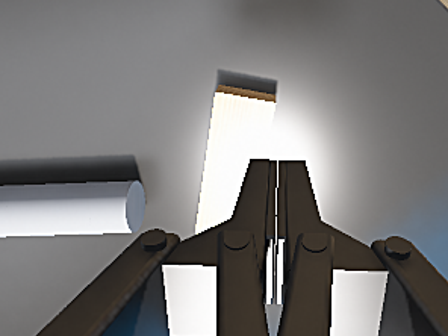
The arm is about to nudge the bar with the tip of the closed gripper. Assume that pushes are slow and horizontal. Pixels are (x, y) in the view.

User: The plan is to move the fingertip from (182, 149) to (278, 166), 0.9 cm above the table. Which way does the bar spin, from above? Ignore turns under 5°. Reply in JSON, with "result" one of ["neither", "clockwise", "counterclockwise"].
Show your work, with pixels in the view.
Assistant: In the view, it goes mostly right.
The center of mass is at (233, 171).
The push's line passes above the center of mass.
Pushing right, above the center of mass, turns it clockwise.
Answer: {"result": "clockwise"}
